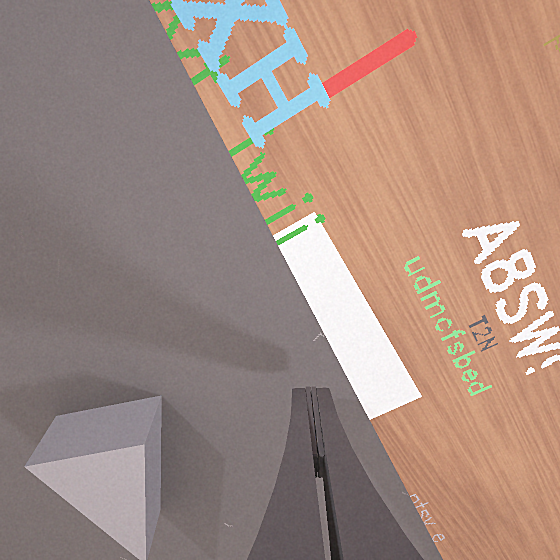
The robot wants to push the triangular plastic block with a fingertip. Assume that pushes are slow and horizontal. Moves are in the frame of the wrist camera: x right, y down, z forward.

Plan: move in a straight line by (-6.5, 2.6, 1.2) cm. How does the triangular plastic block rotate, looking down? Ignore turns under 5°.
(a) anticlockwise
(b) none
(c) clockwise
a
